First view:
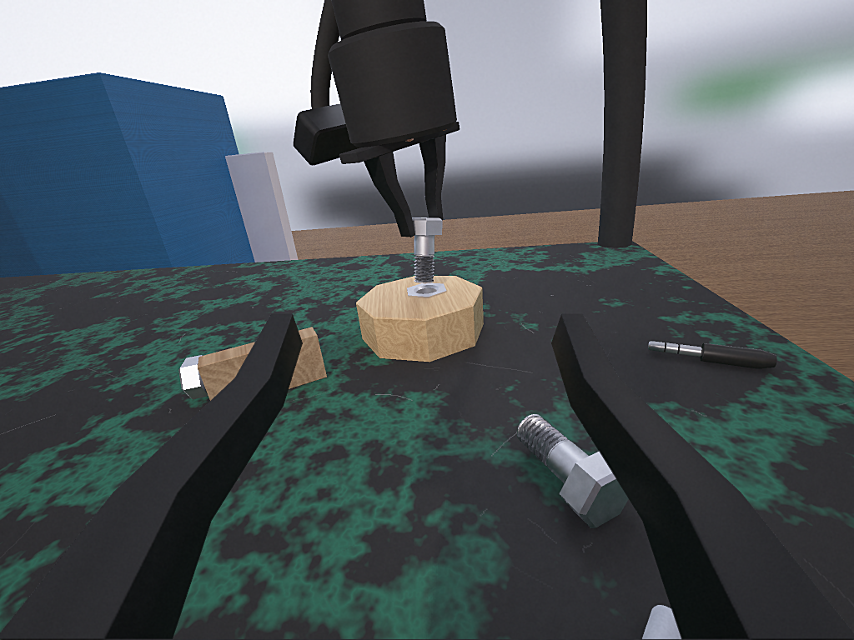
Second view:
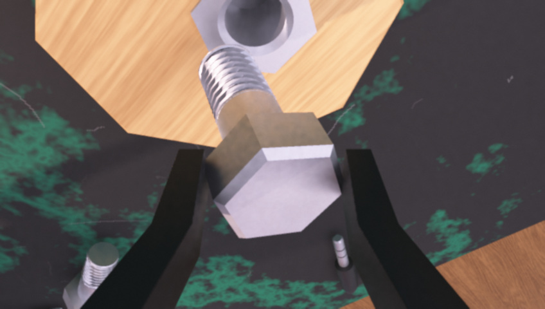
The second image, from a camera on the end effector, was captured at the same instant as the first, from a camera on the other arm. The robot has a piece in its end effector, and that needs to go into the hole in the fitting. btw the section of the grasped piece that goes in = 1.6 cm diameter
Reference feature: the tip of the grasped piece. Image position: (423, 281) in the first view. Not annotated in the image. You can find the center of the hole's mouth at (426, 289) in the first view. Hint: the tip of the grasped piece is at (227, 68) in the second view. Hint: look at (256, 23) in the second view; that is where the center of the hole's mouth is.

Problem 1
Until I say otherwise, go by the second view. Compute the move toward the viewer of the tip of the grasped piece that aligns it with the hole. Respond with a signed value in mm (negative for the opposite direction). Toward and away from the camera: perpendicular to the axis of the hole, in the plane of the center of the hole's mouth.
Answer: 6.2

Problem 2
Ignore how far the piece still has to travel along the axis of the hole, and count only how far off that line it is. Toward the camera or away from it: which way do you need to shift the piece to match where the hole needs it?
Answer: Toward

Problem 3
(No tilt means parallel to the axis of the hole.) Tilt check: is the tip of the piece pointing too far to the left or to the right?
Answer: left

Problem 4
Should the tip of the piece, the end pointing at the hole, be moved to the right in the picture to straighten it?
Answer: Yes
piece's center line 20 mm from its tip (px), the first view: (424, 256)
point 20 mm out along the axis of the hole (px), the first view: (423, 265)
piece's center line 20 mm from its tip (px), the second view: (247, 113)
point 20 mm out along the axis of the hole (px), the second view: (265, 63)
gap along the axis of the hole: 10.5 mm
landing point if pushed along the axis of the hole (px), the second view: (224, 48)
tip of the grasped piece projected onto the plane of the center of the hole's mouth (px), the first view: (425, 294)

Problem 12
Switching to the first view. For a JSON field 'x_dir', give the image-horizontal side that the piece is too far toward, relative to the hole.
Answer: left

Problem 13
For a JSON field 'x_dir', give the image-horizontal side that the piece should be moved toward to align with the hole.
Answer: right

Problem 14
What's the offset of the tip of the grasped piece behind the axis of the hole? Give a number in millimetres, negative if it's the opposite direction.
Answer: -11.6

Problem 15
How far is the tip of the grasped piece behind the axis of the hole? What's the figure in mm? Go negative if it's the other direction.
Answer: -11.6
